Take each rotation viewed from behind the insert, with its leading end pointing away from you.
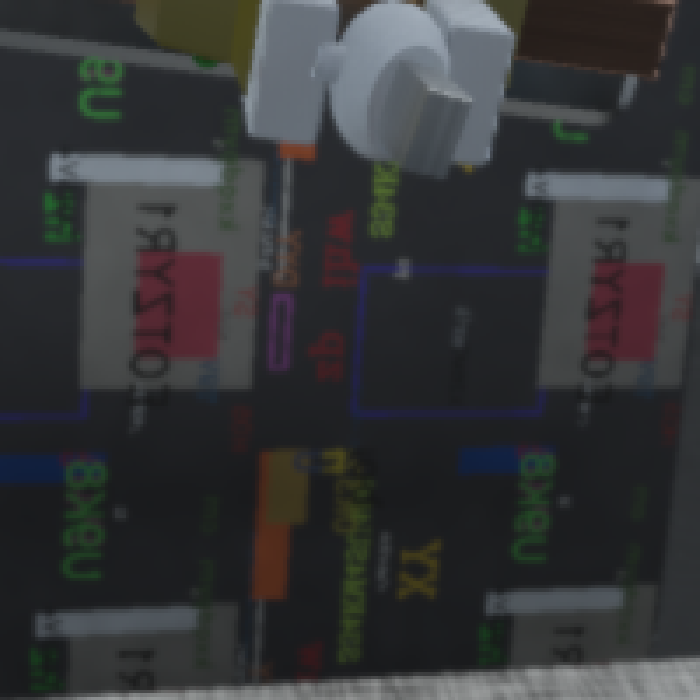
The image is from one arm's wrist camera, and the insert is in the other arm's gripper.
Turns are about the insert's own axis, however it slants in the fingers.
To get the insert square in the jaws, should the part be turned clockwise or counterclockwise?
clockwise

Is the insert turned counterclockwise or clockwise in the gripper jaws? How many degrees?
9° counterclockwise
